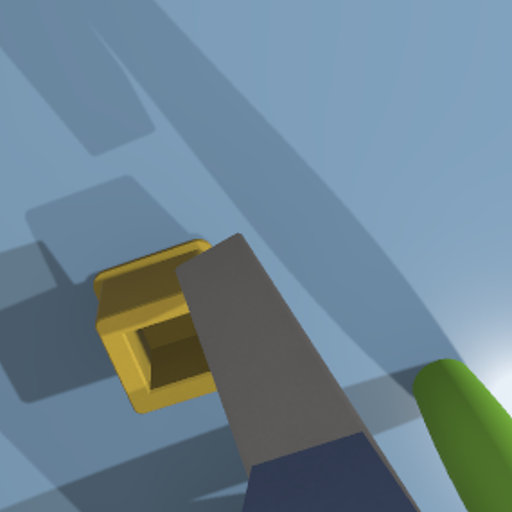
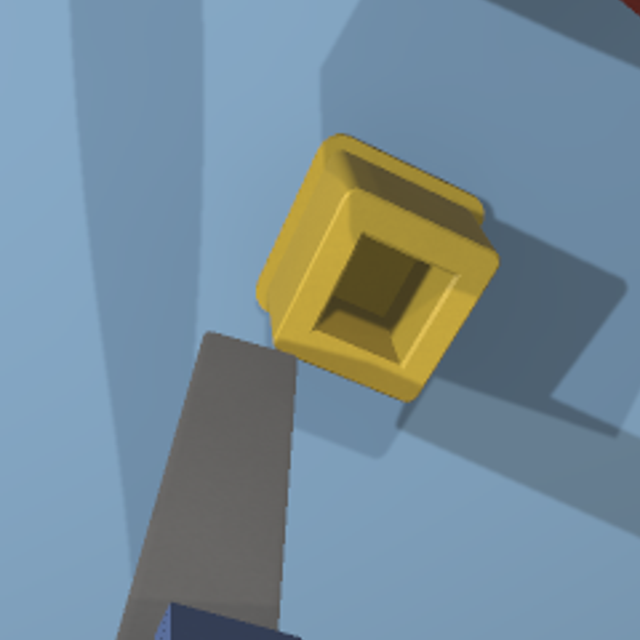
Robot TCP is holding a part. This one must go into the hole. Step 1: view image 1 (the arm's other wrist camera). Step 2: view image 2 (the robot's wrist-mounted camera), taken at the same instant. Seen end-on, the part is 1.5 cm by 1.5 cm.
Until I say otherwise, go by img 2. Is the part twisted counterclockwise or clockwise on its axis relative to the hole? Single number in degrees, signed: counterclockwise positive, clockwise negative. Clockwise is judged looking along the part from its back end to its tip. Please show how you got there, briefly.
Across its tip, its midline runs from [193, 375] to [285, 400]
Matched to the hole, that would run from [195, 368] to [282, 407]
So it's rolled about 9° counterclockwise
Answer: 9
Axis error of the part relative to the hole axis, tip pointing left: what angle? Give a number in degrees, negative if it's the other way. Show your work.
Tip at [239, 387]
50 mm back along its center line: [205, 567]
If it were straight, that would be at [249, 586]
The difference has a component of 37.1 px left
At about 8.55 px/mm, that's 37.1 / 8.55 = 4.3 mm
Its back end leans asin(4.3 / 50) = 5° that way, so its tip points right
Answer: -5
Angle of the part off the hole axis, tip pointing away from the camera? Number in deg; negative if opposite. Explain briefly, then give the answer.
Tip at [239, 387]
50 mm back along its center line: [205, 567]
If it were straight, that would be at [249, 586]
The difference has a component of 25.6 px toward the camera
At about 6.89 px/mm, that's 25.6 / 6.89 = 3.7 mm
Its back end leans asin(3.7 / 50) = 4° that way, so its tip points away from the camera
Answer: 4
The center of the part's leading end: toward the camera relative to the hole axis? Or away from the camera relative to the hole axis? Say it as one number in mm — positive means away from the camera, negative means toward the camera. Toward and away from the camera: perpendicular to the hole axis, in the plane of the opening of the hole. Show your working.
Img 2: tip at [239, 387], hole at [383, 304]
Img 1: tip at [223, 280], hole at [170, 353]
Let g be the gap along the axis, d the offset away from img 2's camera, and s the offset to the right in img 2
s ≈ -24.4 mm
In img 2 it looks 2.6 mm out along the axis: 0.41 g + 0.9 d + 0.17 s = 2.6
In img 1 it looks -14.3 mm out along the axis: 0.49 g - 0.49 d + 0.72 s = -14.3
Solving: g = 9.7 mm, d = 3.1 mm
Answer: 3.1
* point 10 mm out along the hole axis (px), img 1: [171, 376]
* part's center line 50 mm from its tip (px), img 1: [289, 413]
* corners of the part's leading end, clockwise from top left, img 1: [173, 268], [240, 230], [272, 291], [208, 327]
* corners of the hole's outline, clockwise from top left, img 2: [364, 236], [454, 277], [401, 366], [315, 330]
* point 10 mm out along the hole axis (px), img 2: [393, 331]
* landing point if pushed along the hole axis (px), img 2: [237, 360]
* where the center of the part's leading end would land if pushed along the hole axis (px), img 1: [220, 261]
